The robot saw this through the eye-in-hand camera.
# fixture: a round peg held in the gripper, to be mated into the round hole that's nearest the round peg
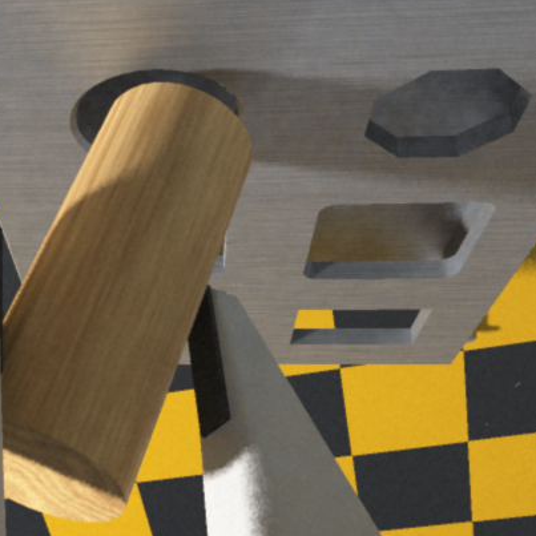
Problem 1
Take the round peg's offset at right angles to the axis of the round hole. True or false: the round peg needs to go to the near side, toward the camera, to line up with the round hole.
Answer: False

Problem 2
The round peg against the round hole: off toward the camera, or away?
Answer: toward the camera

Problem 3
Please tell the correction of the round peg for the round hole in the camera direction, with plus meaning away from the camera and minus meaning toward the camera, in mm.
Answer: +4.5 mm

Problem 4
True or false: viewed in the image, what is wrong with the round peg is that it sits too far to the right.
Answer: True

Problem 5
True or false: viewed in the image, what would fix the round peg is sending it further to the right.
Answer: False

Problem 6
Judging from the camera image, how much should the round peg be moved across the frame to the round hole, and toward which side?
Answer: 3.2 mm toward the left

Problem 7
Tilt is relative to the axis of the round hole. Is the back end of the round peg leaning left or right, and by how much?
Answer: Left, 17.3°

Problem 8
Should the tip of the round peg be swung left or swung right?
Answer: It should be swung left.

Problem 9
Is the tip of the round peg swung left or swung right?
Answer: It's swung right.

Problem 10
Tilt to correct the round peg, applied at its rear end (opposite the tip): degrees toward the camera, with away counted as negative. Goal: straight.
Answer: -11.9°
